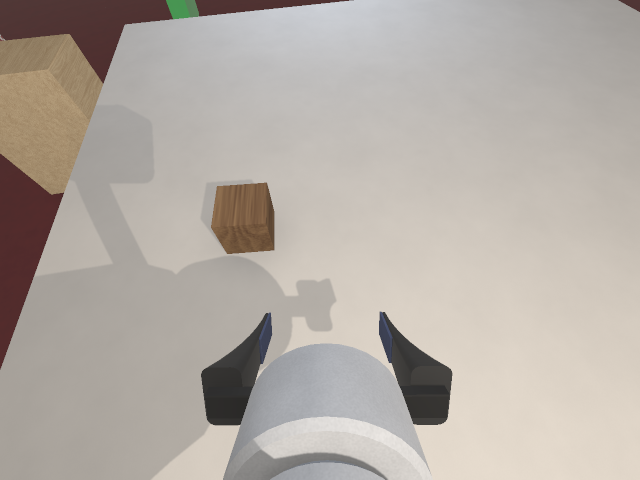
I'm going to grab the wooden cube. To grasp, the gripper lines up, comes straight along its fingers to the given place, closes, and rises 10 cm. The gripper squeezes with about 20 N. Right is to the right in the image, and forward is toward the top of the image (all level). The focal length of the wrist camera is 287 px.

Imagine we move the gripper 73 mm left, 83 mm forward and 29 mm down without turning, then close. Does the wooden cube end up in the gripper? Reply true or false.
false

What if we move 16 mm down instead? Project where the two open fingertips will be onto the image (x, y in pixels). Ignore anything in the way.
[275, 330] and [375, 329]

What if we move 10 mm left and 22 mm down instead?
[263, 332] and [360, 331]

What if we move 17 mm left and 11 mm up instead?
[241, 318] and [353, 317]

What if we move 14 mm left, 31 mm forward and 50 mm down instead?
[267, 303] and [349, 302]
